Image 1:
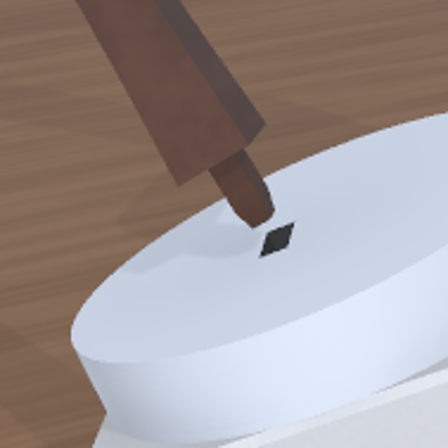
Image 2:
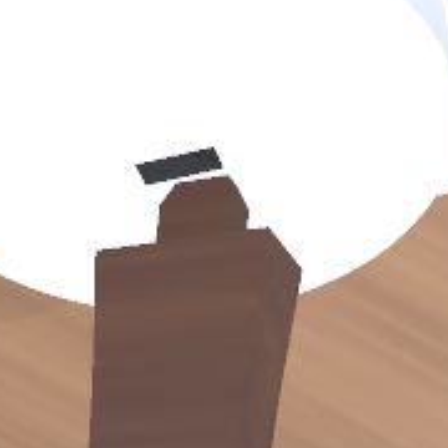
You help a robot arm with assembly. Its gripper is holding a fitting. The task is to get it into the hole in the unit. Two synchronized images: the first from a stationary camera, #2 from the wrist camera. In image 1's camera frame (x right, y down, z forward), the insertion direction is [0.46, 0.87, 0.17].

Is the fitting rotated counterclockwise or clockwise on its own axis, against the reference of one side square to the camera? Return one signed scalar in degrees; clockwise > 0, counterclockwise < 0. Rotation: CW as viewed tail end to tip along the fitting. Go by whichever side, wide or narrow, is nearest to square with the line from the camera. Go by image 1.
10
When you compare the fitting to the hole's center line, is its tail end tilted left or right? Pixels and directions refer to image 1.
Left
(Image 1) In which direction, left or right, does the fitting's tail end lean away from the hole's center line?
Left
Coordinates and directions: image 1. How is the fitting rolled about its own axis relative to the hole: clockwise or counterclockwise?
Counterclockwise
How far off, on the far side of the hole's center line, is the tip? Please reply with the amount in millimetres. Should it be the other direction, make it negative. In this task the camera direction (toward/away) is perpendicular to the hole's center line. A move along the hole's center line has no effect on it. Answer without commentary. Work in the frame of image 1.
-3.1
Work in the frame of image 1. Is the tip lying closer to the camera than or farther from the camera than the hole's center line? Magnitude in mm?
Closer, 3.1 mm
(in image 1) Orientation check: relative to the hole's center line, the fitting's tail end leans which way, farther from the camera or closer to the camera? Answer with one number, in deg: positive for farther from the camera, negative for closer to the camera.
10
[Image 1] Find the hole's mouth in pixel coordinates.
(277, 239)
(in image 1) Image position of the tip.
(264, 219)
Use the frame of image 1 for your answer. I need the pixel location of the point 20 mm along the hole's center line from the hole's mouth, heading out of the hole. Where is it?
(201, 85)
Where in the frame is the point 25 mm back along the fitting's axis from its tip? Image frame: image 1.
(147, 31)
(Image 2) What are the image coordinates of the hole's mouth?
(179, 166)
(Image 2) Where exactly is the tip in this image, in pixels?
(206, 184)
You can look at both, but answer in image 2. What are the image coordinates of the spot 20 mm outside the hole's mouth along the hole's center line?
(177, 324)
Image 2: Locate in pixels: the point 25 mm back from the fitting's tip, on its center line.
(183, 413)
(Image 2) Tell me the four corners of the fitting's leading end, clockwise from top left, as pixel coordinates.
(176, 182), (228, 174), (237, 185), (185, 193)
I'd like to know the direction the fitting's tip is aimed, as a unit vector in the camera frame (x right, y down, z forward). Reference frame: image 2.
[0.09, -0.90, 0.42]
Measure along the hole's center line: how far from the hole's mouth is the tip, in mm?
3.6 mm
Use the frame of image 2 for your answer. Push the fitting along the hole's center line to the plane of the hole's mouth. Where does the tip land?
(206, 157)
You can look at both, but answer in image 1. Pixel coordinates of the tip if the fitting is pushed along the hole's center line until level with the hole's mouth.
(277, 247)
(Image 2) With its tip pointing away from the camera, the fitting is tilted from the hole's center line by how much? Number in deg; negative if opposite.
-10
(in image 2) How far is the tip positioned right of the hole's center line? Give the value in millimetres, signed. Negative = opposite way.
2.8
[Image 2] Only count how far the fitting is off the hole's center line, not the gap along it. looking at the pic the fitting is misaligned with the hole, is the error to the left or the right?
to the right
